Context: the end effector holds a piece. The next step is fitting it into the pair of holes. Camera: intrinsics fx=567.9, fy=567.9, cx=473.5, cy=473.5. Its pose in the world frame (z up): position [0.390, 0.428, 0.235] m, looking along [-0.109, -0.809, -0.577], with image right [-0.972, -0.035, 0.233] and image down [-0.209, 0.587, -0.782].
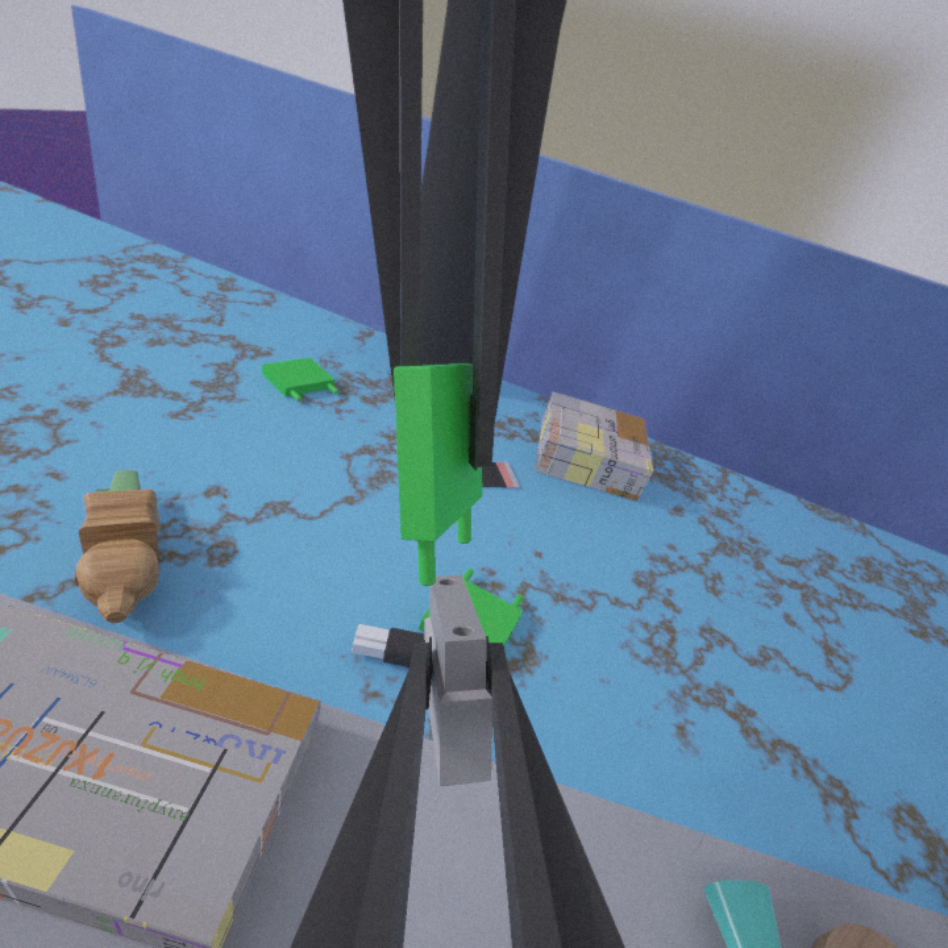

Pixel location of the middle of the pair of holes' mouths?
(454,603)

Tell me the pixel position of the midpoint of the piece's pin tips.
(447,561)

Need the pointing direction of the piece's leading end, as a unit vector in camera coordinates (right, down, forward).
[0.01, 0.98, 0.20]

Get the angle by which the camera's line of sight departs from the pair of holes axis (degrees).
66°

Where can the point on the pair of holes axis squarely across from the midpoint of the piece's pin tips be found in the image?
(454,557)

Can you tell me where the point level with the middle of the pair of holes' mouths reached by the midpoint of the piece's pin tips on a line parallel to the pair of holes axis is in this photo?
(447,607)

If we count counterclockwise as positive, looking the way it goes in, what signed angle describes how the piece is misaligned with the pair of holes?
-25°

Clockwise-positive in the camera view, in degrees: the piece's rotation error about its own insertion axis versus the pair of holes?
25°

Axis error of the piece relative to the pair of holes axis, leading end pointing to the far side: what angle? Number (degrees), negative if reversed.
0

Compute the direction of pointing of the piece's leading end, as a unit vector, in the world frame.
[-0.24, 0.41, -0.88]

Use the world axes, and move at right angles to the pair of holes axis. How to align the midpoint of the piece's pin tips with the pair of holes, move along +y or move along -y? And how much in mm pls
-y, 2 mm

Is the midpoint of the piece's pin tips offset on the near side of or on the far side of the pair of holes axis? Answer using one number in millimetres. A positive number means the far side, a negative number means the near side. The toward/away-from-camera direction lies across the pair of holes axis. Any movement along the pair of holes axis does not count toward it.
-3

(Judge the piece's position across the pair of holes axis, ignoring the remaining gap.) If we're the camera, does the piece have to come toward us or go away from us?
away from us

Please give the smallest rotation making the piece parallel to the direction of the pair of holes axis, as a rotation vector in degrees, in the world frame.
[0, -1, -1]

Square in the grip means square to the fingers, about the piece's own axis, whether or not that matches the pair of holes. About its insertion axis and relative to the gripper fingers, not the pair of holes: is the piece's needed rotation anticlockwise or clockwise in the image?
anticlockwise

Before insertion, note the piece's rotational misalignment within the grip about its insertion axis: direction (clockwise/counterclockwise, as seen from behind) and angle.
Clockwise, 25°
